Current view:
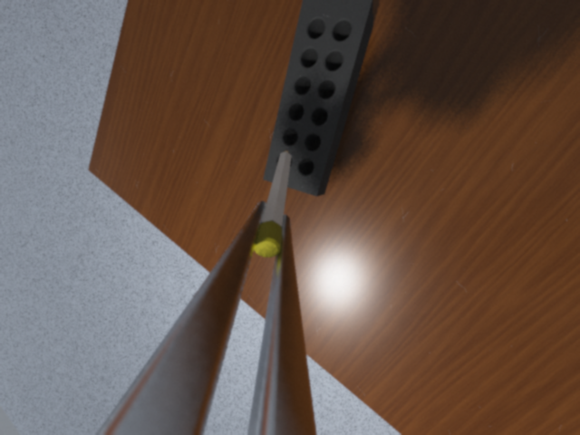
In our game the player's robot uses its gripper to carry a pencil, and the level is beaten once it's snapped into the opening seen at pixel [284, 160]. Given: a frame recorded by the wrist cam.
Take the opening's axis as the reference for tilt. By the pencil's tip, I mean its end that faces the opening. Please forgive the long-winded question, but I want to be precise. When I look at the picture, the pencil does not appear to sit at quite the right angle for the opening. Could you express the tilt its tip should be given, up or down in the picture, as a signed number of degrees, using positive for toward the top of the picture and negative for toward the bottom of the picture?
-19°

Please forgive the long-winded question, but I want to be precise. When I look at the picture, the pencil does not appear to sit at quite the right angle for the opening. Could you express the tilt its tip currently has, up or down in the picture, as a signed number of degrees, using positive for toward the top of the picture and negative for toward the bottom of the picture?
+19°

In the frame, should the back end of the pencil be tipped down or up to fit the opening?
up

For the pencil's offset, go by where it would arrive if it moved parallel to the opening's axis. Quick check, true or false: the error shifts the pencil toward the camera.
True

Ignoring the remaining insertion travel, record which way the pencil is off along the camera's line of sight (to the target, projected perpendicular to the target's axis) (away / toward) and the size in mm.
Toward, 4 mm

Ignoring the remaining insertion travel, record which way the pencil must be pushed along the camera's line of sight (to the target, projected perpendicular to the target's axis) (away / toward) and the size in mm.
Away, 4 mm

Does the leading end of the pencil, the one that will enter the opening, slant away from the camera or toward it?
away

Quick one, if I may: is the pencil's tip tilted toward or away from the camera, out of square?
Away

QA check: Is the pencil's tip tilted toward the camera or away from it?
The tip is tilted 24° away from the camera.

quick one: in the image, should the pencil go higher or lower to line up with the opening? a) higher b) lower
b
